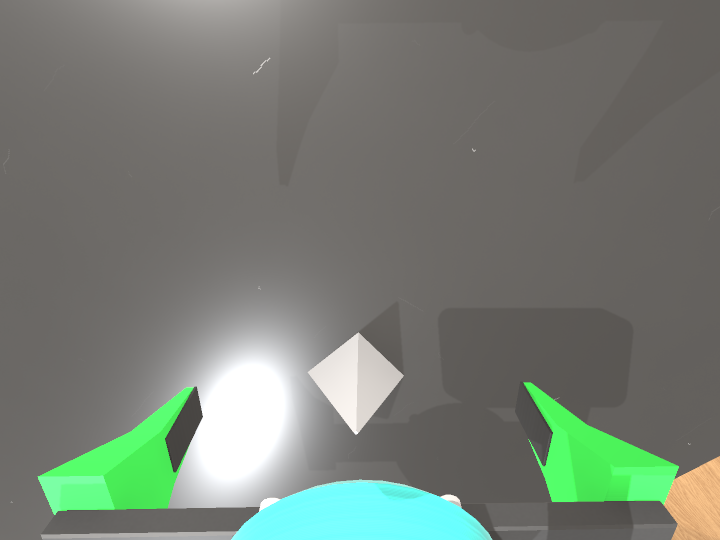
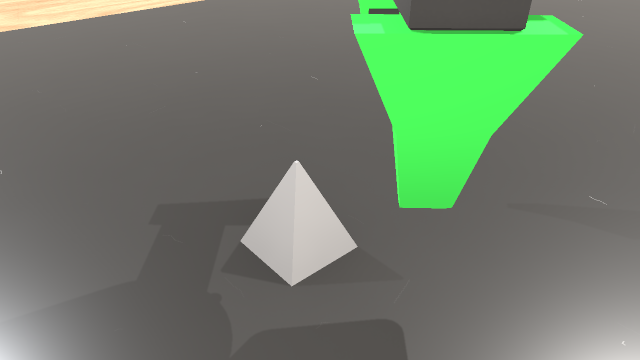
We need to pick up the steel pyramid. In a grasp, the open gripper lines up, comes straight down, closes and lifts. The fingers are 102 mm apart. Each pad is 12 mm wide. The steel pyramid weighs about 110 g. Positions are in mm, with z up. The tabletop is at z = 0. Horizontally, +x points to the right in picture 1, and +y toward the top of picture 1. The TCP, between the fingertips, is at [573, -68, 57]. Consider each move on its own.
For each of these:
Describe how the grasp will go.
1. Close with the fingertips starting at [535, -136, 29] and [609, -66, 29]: It's held firmly, and lifts cleanly.
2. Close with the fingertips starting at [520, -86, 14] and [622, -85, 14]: It slips out as the fingers close.
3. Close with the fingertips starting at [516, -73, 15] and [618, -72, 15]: The fingers miss it, and close on air.
